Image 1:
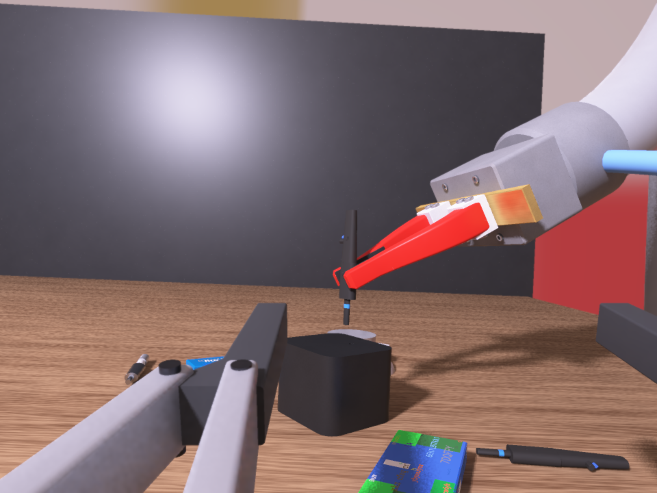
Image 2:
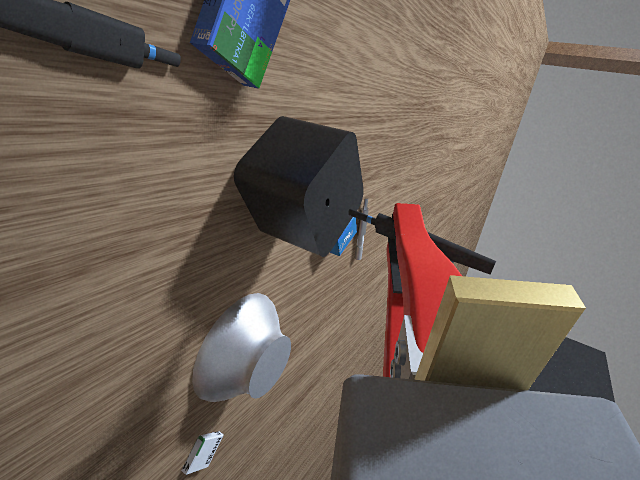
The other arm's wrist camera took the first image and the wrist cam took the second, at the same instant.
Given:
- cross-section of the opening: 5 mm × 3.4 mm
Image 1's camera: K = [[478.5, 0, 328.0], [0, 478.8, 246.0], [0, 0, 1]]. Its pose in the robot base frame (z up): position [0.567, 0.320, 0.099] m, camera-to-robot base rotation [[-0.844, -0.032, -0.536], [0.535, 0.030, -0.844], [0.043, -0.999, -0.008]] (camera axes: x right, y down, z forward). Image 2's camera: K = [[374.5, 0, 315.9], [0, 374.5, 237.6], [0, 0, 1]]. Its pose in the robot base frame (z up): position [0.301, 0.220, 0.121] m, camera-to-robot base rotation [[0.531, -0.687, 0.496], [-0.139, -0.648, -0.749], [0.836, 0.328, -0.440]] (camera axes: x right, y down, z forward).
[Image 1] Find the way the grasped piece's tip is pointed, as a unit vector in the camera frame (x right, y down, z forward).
[-0.05, 1.00, -0.03]
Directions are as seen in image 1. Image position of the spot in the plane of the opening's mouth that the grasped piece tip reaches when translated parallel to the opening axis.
x=345, y=342
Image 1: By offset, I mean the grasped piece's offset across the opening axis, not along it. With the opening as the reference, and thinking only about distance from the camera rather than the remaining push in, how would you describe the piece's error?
Further from the camera than the target
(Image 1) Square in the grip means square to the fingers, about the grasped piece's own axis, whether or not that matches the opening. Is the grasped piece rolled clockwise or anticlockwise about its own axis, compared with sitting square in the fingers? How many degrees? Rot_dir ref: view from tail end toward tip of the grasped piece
Unclear from this view: somewhere between 11° anticlockwise and 43° anticlockwise. I'd look again from closer, or from another side.
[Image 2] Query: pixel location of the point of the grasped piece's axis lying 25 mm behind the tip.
x=397, y=230
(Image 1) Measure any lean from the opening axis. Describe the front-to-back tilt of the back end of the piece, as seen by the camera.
Leaning away from the camera
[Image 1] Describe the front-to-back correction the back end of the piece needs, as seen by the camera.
Leaning toward the camera
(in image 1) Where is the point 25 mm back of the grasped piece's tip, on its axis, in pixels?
x=348, y=282
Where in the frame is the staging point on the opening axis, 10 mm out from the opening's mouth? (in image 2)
x=345, y=208
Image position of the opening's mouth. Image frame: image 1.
x=352, y=344
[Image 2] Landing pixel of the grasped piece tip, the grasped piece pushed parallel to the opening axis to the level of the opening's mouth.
x=331, y=205
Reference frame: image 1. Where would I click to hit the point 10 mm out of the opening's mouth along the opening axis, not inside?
x=353, y=326
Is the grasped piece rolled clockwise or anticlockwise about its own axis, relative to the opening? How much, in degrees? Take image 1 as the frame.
Can't tell exactly from this view: somewhere between 21° clockwise and 10° anticlockwise. A closer look or another angle would help.
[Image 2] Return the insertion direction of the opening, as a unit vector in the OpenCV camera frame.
[-0.84, -0.33, 0.44]
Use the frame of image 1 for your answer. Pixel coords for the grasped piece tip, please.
x=346, y=324
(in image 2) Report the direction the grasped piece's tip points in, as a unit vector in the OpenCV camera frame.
[-0.82, -0.37, 0.43]
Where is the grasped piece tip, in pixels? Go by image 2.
x=349, y=211
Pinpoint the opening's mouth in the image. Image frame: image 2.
x=327, y=202
